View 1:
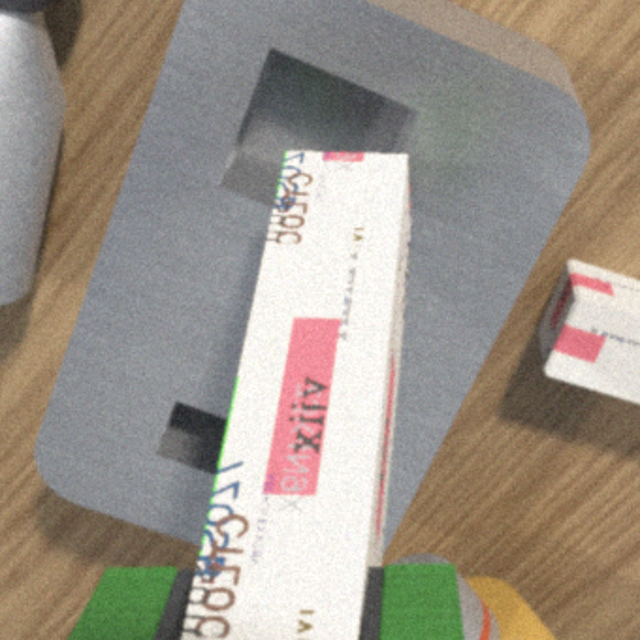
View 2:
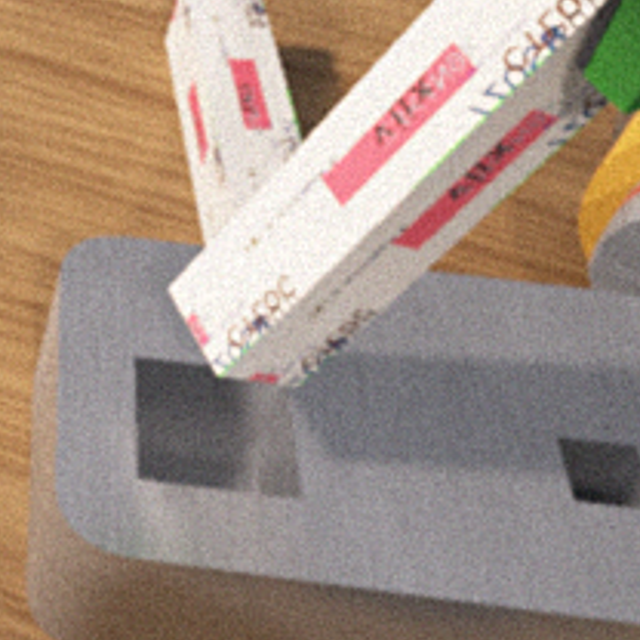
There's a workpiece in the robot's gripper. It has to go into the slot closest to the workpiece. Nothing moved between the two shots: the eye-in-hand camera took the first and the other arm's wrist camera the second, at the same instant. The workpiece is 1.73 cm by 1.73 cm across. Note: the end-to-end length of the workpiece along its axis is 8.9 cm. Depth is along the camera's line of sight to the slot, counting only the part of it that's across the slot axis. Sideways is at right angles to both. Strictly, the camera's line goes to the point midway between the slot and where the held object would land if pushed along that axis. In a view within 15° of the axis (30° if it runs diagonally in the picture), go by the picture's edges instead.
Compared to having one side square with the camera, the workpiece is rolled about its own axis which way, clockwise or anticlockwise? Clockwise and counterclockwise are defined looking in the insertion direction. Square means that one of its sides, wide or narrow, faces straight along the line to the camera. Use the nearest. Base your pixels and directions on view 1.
anticlockwise
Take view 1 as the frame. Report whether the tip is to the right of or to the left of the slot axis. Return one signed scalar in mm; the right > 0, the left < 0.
7.0
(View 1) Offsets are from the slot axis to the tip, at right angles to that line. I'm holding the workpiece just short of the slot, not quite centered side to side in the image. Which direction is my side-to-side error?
Rightward.
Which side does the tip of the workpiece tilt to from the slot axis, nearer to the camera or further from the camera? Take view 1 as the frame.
nearer
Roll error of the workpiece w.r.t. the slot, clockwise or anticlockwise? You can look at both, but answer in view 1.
anticlockwise
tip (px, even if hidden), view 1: x=351, y=191
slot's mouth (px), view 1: x=317, y=149
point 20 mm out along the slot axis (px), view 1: x=299, y=193
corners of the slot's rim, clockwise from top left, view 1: x=270, y=47, x=419, y=111, x=360, y=243, x=217, y=186
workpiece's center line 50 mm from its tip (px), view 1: x=306, y=500
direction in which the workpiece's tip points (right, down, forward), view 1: [0.03, -0.76, 0.65]
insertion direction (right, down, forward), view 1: [-0.01, -0.40, 0.92]
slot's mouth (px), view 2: x=214, y=425
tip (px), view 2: x=230, y=340
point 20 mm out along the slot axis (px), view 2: x=250, y=341
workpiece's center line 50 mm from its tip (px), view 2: x=482, y=90
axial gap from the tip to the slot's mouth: 12.3 mm
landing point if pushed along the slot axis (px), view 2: x=210, y=390
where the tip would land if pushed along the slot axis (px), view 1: x=358, y=164
